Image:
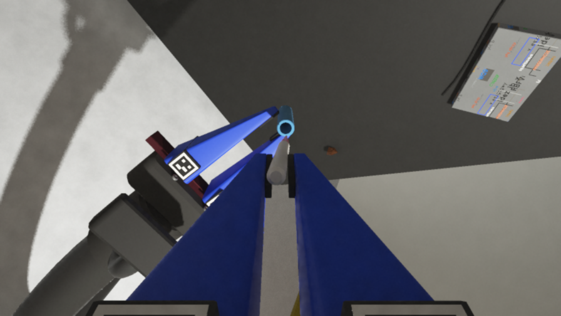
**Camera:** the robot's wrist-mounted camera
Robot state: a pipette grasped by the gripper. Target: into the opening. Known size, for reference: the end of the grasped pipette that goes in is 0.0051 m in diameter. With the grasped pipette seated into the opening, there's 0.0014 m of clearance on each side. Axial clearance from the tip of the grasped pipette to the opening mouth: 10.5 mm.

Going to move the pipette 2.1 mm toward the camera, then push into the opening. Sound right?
Not yet. Swing the pipette's tail end 11° away from the camera, pivoting on its leading end. Then make that move, and slide it straight in.
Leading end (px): [286, 136]
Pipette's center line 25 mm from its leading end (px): [285, 140]
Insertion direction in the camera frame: [0.01, -0.36, 0.93]
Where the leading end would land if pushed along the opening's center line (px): [286, 131]
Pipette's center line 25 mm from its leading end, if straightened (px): [286, 149]
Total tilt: 11°
